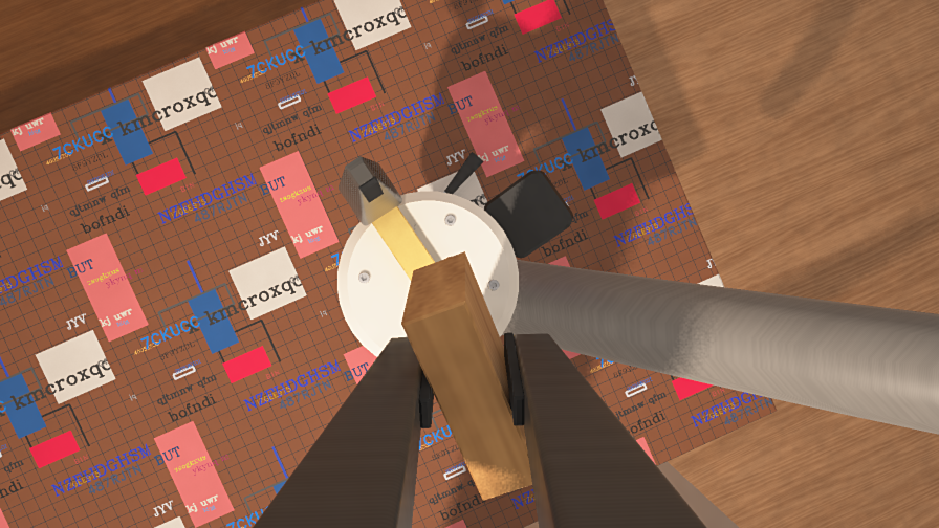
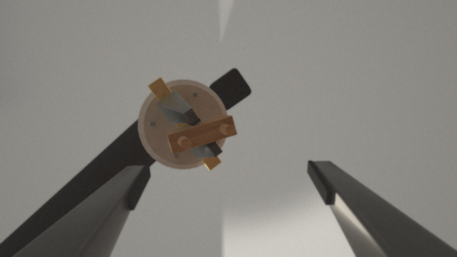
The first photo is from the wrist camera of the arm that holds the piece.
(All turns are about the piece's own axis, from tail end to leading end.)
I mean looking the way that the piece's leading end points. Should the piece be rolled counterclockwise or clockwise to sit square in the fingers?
Clockwise
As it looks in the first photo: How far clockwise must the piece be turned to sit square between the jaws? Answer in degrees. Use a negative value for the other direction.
+20
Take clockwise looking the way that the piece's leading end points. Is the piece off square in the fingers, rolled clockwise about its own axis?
No
